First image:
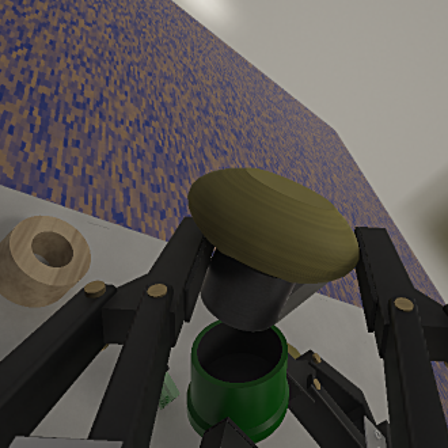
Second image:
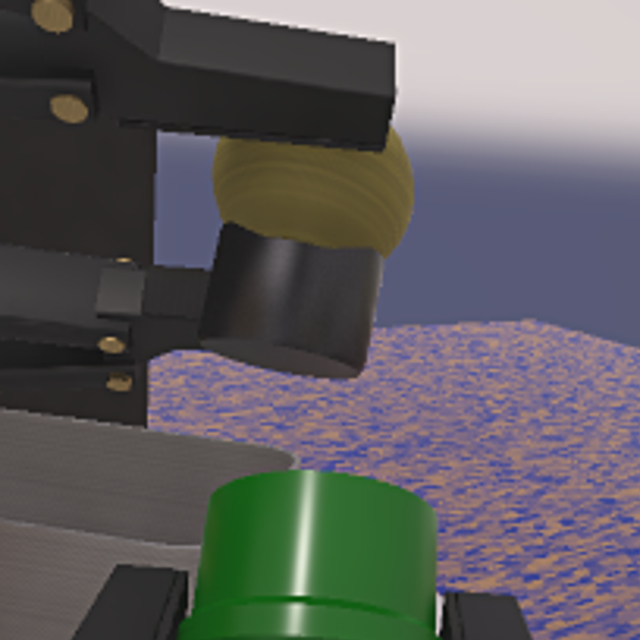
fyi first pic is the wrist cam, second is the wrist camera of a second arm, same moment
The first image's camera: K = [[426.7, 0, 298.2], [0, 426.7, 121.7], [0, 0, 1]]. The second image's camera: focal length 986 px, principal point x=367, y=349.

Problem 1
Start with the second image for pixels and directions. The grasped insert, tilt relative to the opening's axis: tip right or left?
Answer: Left
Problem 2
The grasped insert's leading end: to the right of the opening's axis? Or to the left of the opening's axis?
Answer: Left
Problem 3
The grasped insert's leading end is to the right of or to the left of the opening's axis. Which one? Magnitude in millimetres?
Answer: Left, 9.1 mm
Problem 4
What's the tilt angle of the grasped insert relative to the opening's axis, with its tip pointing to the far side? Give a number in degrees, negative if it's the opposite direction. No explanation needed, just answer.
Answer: 20
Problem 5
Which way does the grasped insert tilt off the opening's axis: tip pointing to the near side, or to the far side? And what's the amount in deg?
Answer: Far side, 20 deg
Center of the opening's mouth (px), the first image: x=240, y=347
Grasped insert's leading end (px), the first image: x=238, y=301
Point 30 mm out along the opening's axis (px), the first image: x=243, y=274
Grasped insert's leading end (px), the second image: x=280, y=360
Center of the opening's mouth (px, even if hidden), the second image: x=322, y=517
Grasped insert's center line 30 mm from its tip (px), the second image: x=315, y=187
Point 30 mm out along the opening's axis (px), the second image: x=337, y=345
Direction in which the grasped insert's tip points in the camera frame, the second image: [-0.18, 0.97, -0.18]
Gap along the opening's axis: 26.0 mm
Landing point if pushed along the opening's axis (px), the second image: x=262, y=511
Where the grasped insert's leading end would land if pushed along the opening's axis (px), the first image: x=236, y=368
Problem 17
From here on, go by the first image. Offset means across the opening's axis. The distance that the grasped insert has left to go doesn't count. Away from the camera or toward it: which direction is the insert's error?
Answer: Toward the camera.
